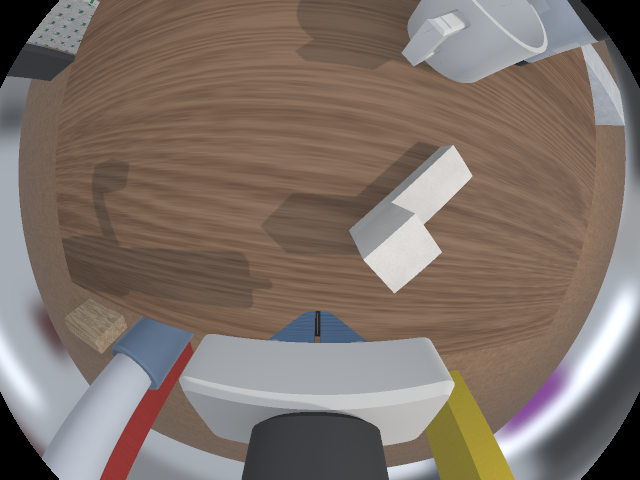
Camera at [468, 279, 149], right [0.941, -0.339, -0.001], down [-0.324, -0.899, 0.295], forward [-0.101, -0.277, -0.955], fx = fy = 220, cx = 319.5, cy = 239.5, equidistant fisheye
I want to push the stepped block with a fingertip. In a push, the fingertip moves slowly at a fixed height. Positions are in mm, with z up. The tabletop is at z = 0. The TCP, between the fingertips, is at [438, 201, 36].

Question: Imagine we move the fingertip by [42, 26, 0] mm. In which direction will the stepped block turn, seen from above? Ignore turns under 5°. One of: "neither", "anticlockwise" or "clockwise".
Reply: neither
